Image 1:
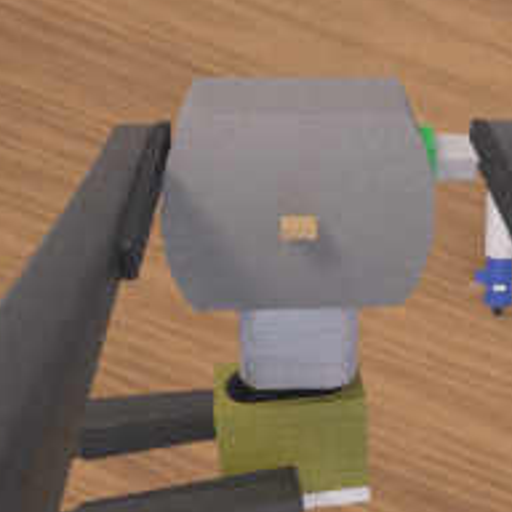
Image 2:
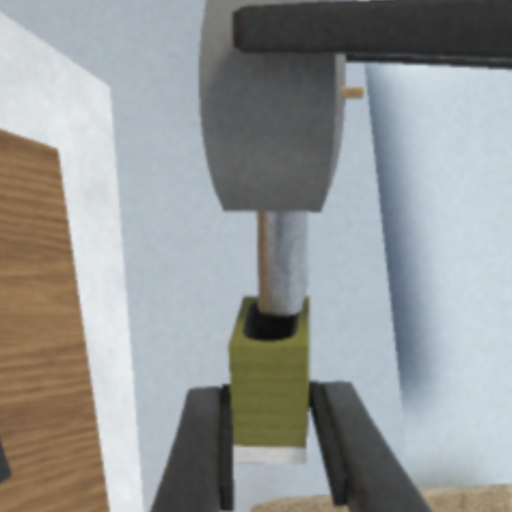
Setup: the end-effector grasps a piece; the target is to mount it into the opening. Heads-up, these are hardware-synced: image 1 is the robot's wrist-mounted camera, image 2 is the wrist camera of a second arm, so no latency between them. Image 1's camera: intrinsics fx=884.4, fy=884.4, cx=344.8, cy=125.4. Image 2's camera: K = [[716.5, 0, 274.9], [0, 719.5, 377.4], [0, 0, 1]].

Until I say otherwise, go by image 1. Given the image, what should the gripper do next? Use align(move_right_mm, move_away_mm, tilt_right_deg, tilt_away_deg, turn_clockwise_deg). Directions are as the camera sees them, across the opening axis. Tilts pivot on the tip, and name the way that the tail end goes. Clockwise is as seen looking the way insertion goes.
align(-2.0, 2.1, -3, 0, -3)
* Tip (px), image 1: (298, 374)
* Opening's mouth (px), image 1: (287, 380)
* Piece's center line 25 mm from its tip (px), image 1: (298, 251)
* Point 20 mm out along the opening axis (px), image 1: (281, 286)
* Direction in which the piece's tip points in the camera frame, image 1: [-0.02, 0.92, 0.40]
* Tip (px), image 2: (283, 299)
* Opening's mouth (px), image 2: (272, 318)
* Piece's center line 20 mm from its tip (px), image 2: (283, 191)
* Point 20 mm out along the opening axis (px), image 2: (269, 211)
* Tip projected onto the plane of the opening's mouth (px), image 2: (284, 314)
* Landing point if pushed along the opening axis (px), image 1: (299, 387)
